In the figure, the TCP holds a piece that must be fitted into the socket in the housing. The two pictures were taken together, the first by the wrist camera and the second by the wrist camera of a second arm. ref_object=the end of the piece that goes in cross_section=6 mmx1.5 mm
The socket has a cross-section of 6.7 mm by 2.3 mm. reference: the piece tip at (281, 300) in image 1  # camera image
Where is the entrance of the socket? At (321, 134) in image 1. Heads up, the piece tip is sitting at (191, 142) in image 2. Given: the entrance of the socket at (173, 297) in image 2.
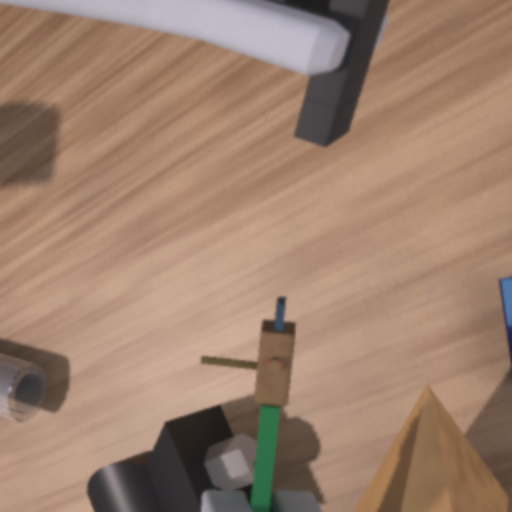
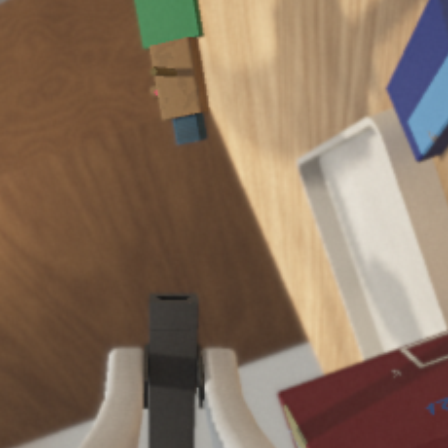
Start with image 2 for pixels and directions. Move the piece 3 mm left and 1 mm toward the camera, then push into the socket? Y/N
No. Tilt the piece's rear end 11° right and 13° toward the camera, pivoting on its leading end. Roll it 20° counterclockwise, as seen from its rear end. Then make that move, and push it straight in.
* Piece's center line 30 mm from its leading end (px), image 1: (264, 460)
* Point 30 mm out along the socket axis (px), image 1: (271, 305)
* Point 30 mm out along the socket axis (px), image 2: (176, 142)
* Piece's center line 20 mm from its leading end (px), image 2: (171, 27)
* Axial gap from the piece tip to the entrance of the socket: 30 mm
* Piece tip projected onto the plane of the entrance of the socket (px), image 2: (187, 296)
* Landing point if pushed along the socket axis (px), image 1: (332, 130)
